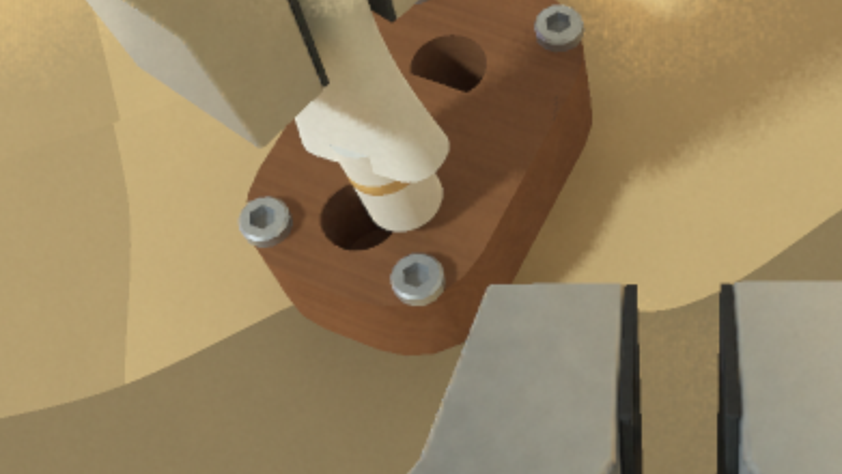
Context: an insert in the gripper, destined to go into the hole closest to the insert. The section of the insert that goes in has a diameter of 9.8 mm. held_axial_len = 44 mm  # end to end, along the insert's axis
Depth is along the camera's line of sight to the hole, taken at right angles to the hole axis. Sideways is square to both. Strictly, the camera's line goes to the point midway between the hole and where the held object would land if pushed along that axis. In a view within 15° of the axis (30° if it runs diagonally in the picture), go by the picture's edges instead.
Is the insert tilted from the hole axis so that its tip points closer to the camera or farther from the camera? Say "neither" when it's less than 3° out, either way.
Closer
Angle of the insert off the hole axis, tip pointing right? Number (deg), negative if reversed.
+3.9
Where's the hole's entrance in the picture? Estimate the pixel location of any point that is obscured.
[360, 215]
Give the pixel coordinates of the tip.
[407, 201]
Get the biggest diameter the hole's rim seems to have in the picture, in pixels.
80 px
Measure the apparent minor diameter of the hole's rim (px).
66 px
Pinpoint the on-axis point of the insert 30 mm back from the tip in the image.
[316, 33]
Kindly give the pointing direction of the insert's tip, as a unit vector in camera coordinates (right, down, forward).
[0.17, 0.45, 0.87]
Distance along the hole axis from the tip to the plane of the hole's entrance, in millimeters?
2.0 mm
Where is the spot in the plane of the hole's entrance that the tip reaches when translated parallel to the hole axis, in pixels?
[410, 210]
